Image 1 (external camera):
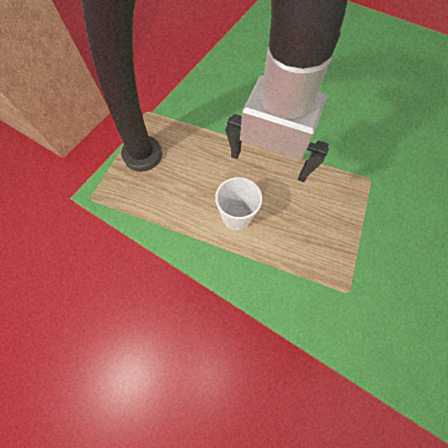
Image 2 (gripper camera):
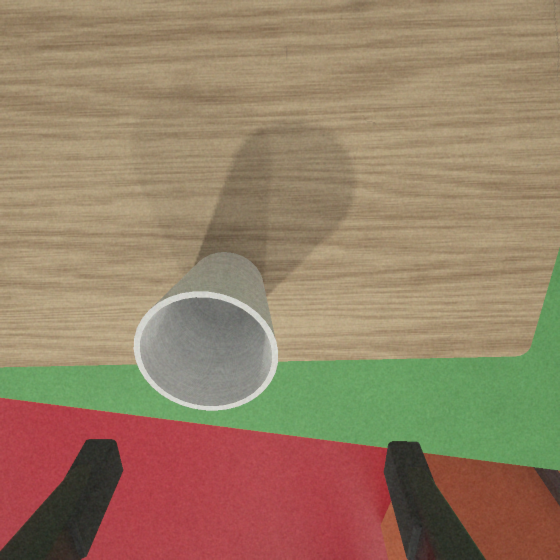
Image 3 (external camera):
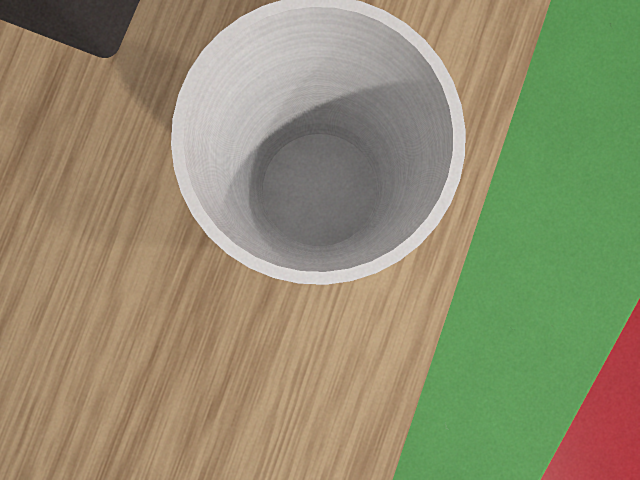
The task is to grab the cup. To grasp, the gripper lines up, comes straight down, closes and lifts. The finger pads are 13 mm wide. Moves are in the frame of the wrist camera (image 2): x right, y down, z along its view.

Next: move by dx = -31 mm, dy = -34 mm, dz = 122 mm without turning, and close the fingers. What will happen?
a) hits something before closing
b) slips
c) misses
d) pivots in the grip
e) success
e

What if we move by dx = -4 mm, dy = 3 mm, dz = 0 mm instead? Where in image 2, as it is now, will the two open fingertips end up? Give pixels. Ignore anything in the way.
(109, 462) and (374, 464)

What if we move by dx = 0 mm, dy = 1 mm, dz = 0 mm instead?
(120, 457) and (385, 459)

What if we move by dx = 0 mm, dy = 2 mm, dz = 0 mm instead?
(120, 459) and (385, 461)

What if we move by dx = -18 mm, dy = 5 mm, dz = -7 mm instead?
(58, 479) and (336, 481)

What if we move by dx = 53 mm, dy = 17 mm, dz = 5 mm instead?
(270, 496) and (527, 498)

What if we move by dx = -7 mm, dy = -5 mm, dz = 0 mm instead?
(100, 442) and (365, 444)
